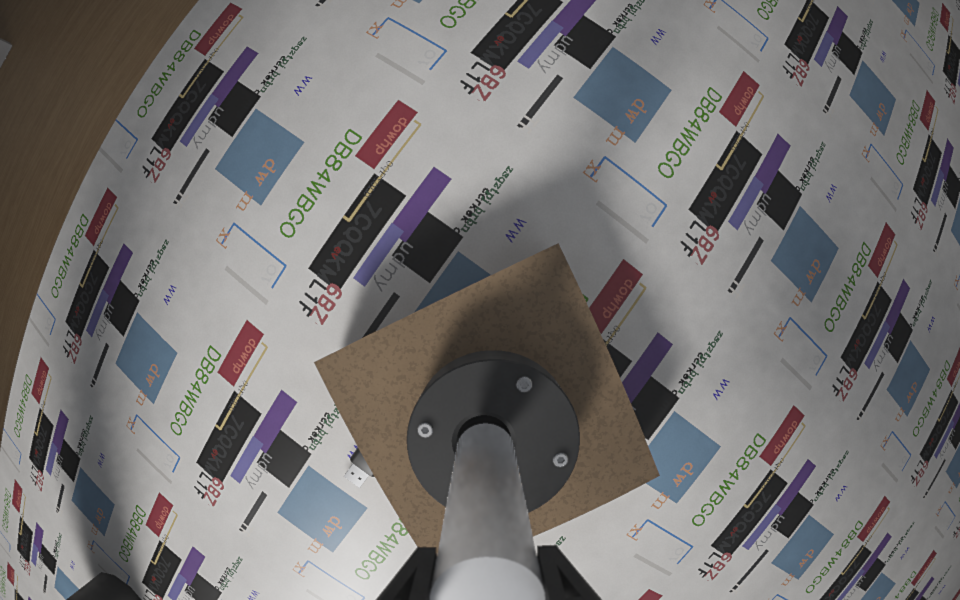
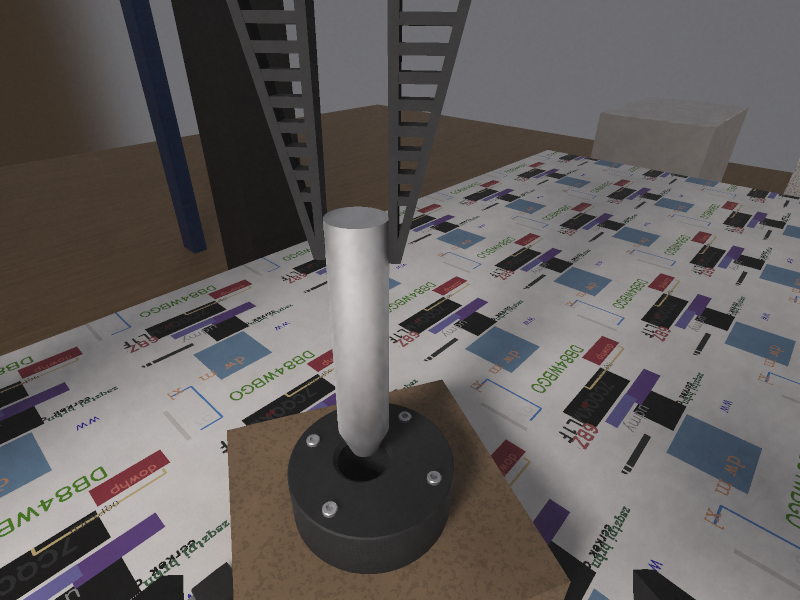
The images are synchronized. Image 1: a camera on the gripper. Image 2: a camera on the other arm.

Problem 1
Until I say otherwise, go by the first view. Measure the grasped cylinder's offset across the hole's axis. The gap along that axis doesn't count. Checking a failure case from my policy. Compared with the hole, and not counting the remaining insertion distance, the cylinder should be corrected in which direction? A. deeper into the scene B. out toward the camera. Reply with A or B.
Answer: A
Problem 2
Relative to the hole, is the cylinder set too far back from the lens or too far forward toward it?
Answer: Too far forward toward the lens, 2 mm.
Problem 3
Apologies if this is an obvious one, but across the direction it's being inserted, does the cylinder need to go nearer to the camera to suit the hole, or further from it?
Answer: further
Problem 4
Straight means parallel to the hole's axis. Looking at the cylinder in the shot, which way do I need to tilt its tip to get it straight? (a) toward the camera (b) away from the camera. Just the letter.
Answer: a
